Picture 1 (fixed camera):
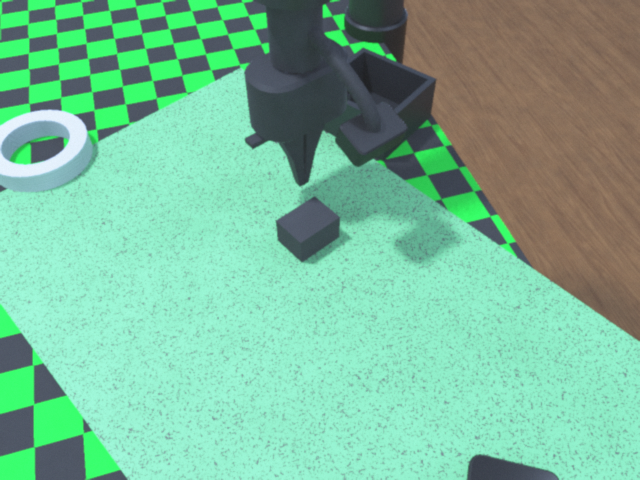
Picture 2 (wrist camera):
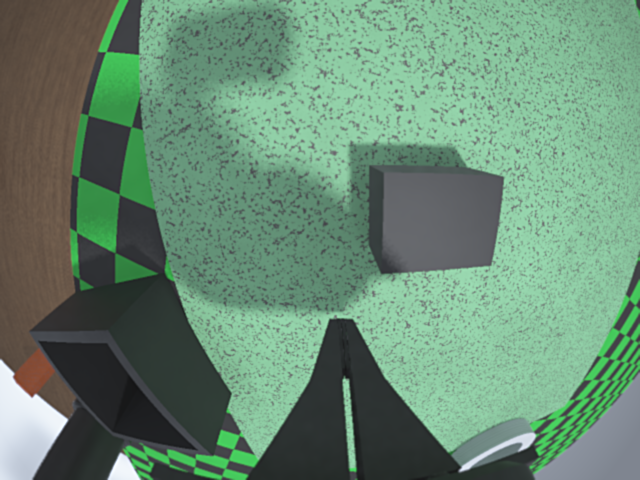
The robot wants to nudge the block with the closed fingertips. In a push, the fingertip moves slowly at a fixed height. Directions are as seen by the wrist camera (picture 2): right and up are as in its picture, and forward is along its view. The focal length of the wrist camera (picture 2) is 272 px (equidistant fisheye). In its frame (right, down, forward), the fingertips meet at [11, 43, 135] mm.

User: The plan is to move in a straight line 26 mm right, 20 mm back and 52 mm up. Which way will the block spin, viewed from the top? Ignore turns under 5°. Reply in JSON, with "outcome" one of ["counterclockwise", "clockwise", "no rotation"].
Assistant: {"outcome": "clockwise"}

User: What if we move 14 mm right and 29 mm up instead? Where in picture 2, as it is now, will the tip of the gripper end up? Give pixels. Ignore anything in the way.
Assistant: [369, 267]

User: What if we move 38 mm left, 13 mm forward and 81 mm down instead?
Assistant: [277, 427]
